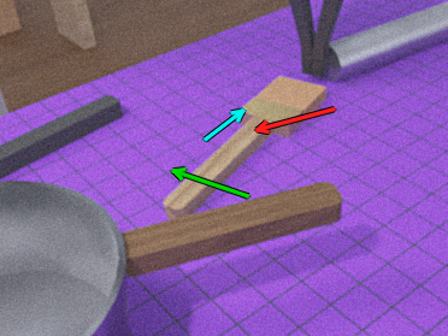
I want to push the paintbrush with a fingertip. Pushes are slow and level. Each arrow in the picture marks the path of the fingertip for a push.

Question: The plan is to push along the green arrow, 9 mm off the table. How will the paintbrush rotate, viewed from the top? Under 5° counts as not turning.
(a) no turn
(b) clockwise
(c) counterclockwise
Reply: b
